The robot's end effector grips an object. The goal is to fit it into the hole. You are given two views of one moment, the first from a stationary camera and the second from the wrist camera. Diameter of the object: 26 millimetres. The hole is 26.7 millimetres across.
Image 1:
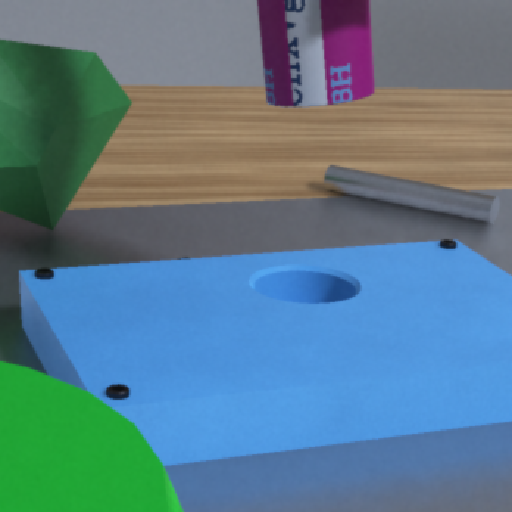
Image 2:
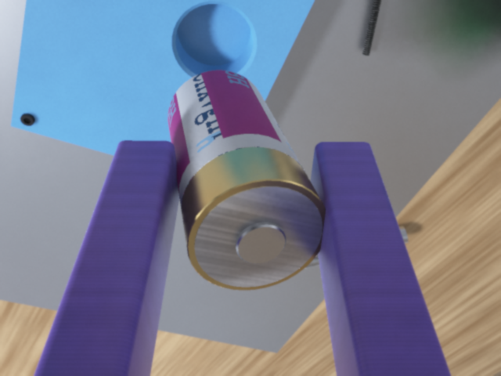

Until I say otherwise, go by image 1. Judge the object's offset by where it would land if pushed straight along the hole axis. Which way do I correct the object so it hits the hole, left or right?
left

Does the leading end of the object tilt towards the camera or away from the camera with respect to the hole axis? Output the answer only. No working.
towards

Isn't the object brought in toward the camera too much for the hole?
No

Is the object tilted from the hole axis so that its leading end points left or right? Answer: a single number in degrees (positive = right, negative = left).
8

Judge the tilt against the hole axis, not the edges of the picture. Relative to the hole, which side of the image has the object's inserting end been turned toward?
Right
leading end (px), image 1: (320, 97)
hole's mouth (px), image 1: (305, 283)
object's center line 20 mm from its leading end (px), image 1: (313, 7)
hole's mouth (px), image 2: (214, 45)
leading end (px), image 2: (217, 116)
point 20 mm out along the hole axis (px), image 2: (215, 70)
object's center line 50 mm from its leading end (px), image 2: (260, 240)
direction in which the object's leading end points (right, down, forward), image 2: [-0.21, -0.57, 0.80]
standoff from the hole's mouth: 45.9 mm
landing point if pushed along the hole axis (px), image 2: (215, 48)
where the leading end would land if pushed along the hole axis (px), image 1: (308, 282)

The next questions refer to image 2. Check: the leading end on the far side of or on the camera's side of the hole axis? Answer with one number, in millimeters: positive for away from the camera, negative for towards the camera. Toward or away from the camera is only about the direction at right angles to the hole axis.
1.2
